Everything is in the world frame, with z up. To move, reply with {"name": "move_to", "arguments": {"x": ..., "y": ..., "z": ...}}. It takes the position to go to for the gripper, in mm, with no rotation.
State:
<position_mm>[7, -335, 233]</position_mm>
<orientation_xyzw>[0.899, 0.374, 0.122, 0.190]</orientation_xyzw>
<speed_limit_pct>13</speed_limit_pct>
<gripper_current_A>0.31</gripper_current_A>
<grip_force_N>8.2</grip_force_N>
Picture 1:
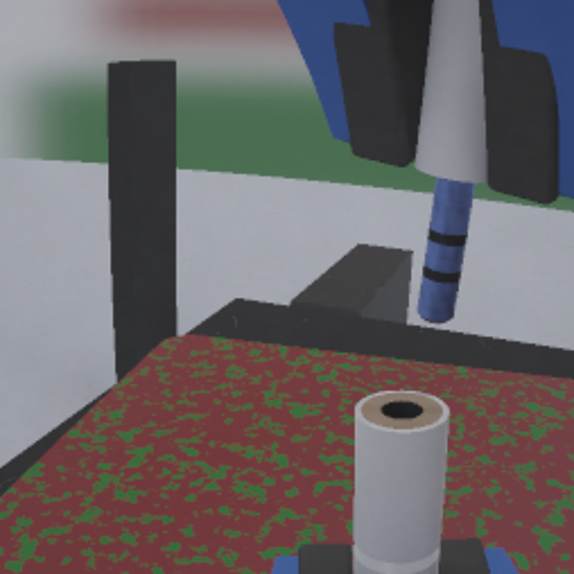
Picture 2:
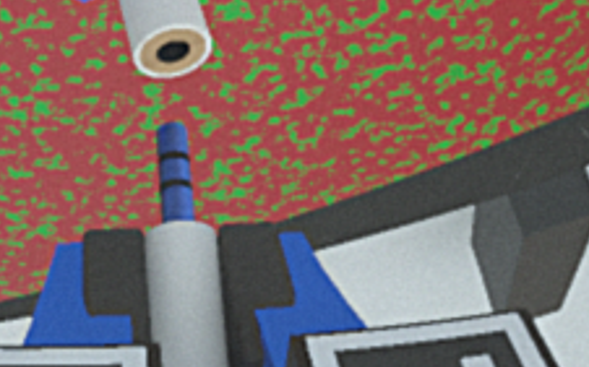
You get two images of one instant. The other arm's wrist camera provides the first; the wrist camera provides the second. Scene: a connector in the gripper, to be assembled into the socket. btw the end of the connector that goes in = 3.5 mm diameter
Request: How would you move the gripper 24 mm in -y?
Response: {"name": "move_to", "arguments": {"x": 7, "y": -359, "z": 233}}
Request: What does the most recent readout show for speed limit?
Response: 13%
